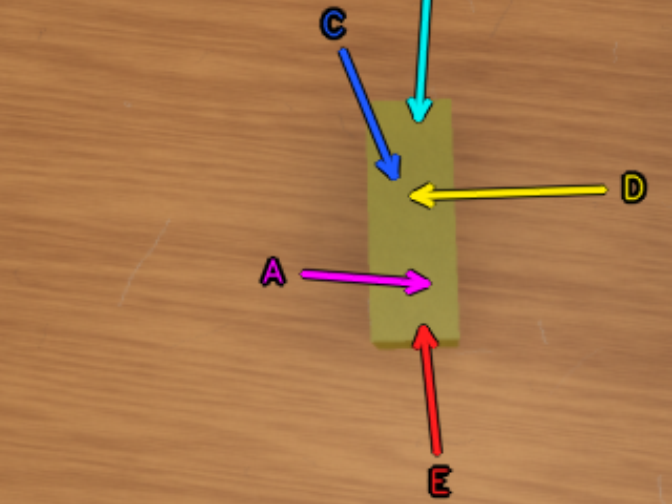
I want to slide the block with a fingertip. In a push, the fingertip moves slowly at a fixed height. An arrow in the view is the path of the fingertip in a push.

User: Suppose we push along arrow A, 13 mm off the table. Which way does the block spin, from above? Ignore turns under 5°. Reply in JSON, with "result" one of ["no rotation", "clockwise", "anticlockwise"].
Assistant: {"result": "anticlockwise"}
